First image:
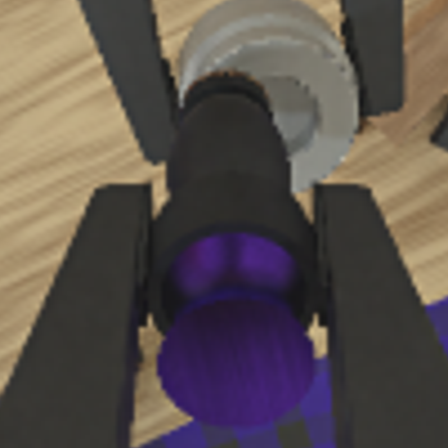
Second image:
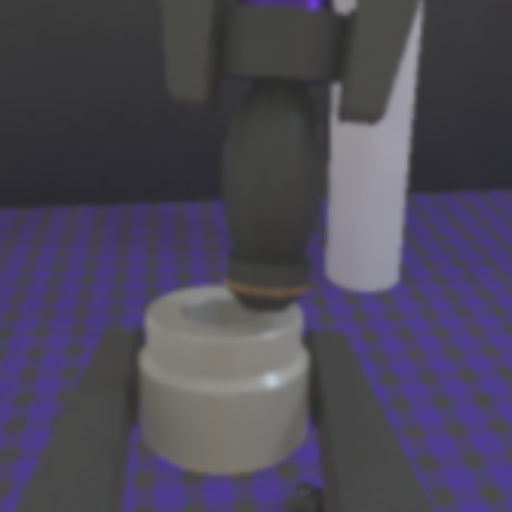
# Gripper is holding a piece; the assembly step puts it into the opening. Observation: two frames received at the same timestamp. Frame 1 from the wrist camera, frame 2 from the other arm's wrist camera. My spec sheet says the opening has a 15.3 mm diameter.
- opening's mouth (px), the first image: (274, 120)
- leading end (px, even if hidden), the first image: (225, 99)
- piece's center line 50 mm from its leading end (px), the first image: (233, 284)
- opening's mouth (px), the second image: (223, 310)
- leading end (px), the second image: (264, 307)
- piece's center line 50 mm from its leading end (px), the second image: (284, 27)
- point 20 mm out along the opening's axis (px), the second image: (223, 207)
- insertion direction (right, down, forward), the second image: [0.00, 0.98, 0.18]
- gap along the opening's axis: 3 mm
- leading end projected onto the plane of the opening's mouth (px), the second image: (264, 323)
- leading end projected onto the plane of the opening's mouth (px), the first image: (224, 93)
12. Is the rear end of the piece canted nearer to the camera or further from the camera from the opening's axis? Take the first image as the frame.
further
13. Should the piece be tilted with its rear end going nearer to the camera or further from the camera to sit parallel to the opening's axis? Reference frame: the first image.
nearer
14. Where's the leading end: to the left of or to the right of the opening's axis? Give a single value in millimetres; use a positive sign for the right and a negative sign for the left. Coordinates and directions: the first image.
-7
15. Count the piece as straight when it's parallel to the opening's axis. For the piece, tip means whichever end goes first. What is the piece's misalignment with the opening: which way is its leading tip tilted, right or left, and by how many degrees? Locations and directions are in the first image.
Right, 4 degrees
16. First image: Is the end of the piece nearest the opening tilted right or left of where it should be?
right
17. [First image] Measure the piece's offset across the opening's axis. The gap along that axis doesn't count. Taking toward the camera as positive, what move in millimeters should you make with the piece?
-7 mm
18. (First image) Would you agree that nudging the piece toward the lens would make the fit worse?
Yes
